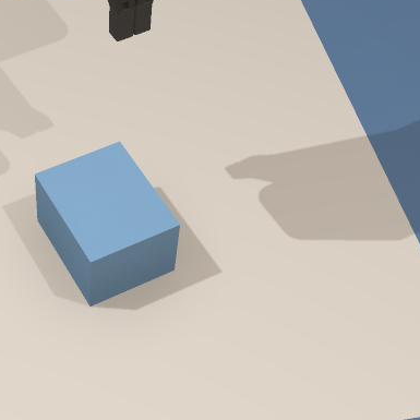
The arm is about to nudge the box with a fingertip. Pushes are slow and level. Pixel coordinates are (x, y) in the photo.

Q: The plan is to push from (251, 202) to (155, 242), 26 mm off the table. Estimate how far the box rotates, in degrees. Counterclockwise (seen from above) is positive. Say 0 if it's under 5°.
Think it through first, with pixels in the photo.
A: In the photo, it goes mostly left.
The center of mass is at (105, 222). Projected to the push's height, it's at (105, 215).
The push's line passes below the center of mass.
Pushing left, below the center of mass, turns it clockwise.
Answer: -21
